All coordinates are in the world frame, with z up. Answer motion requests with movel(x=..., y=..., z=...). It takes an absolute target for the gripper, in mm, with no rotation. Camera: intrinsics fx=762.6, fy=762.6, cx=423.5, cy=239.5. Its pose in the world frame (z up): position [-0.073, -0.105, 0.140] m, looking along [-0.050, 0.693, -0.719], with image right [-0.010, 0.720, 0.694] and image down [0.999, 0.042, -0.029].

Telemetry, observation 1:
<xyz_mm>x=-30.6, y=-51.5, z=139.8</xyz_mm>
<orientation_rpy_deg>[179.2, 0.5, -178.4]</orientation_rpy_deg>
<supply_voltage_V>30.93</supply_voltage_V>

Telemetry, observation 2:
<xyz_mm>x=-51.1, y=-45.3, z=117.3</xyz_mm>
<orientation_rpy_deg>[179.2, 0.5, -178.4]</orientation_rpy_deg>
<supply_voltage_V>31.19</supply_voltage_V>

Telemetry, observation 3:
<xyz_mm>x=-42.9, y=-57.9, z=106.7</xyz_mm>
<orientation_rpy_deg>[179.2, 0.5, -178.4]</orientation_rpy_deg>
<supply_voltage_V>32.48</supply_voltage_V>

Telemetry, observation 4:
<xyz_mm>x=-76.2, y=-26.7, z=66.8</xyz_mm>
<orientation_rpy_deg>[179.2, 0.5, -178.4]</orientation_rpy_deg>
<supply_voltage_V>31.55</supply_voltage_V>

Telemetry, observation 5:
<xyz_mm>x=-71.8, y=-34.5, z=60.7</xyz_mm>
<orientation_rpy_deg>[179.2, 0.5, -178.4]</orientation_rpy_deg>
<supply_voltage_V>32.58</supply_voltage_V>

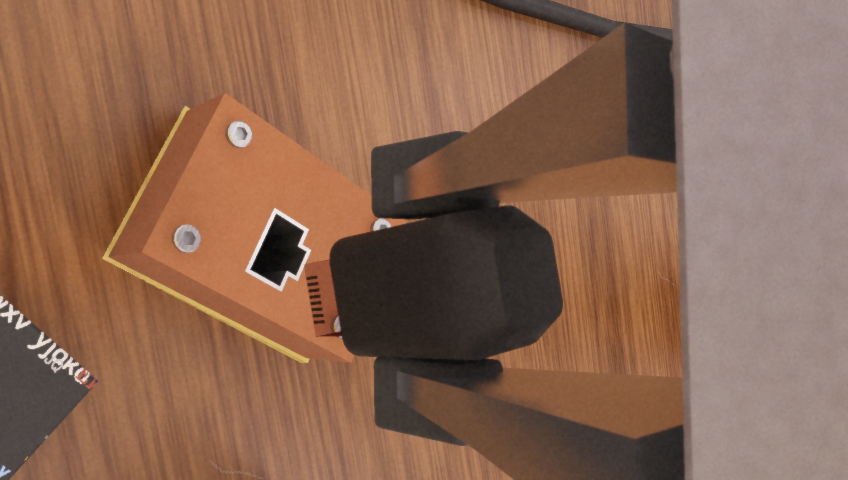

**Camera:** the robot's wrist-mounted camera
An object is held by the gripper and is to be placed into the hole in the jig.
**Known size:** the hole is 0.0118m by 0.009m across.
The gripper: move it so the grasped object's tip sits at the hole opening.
movel(x=-80.0, y=-29.7, z=38.8)

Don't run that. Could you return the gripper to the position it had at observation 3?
movel(x=-42.9, y=-57.9, z=106.7)
